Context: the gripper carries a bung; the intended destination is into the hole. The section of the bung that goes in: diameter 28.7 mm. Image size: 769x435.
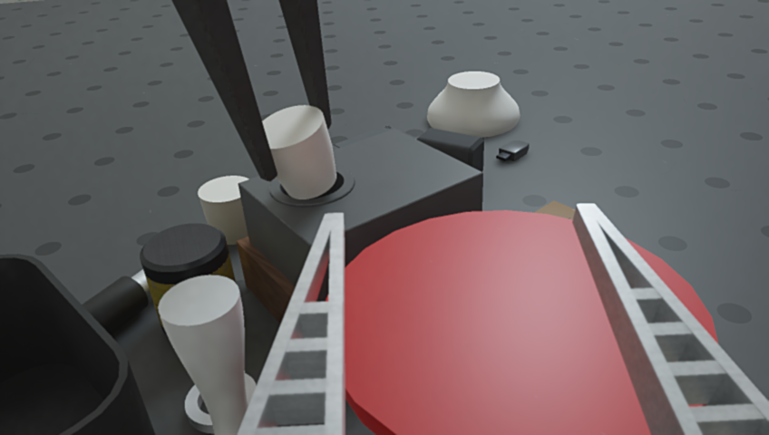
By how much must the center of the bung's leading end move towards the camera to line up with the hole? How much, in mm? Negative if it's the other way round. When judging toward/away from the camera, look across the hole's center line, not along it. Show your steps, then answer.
Bottom at (311, 182), hole at (312, 182)
Gap along the axis ≈ 3.1 mm
Pushed straight in, it lands at (312, 188)
Its miss has a component of 5.2 px towards the camera
Scale that way ≈ 1.04 px/mm
Offset = 5.2 / 1.04 = 5.0 mm
=> -5.0
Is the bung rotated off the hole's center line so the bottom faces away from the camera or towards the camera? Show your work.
If it were straight, the bung would be seen about 62° from end-on
It's seen about 55° from end-on
Its tail end leans 62 - 55 = 7° towards the camera, so its bottom points away from the camera
=> Away
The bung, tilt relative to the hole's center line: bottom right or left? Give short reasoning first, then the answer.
Bottom at (311, 182)
30 mm back along its center line: (288, 127)
If it were straight, that would be at (303, 119)
The difference has a component of 15.3 px left
At about 2.4 px/mm, that's 15.3 / 2.4 = 6.4 mm
Its tail end leans asin(6.4 / 30) = 12° that way, so its bottom points right
=> Right
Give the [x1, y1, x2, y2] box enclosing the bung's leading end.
[287, 165, 336, 199]
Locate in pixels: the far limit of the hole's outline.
(310, 168)
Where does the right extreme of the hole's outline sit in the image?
(344, 178)
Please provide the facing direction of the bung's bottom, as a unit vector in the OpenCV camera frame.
[0.24, 0.73, 0.65]
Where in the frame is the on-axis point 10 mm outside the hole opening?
(309, 163)
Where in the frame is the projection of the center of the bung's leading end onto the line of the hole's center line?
(311, 177)
